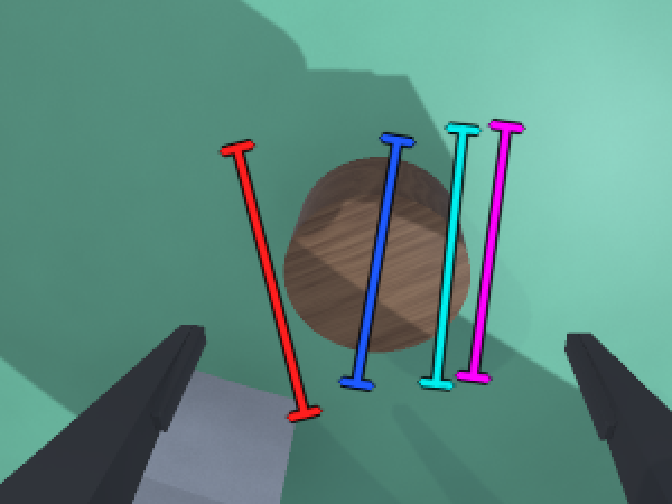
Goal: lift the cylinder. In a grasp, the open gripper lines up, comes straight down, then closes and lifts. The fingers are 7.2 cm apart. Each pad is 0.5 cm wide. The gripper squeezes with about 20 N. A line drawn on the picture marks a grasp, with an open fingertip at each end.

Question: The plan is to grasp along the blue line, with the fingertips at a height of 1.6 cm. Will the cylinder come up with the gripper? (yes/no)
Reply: yes
